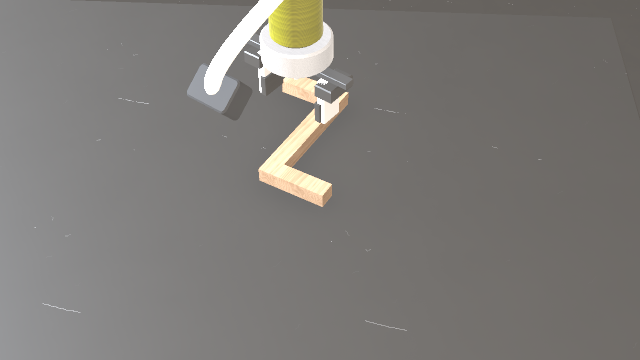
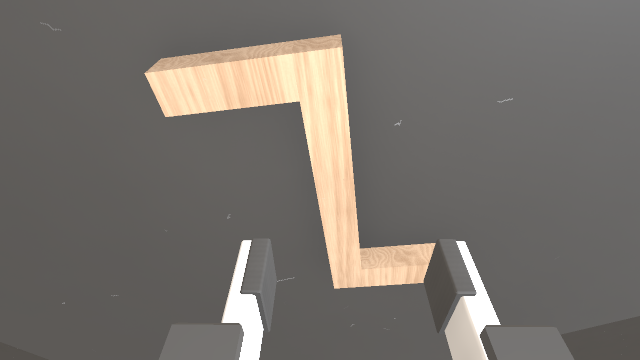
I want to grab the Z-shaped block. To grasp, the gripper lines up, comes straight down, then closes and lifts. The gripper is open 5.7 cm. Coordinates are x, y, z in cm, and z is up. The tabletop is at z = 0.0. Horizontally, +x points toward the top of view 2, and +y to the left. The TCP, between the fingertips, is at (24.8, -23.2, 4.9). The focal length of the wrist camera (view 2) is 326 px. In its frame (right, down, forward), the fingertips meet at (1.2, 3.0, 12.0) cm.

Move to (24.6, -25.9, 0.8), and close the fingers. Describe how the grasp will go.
A finger hits the Z-shaped block on the way in.
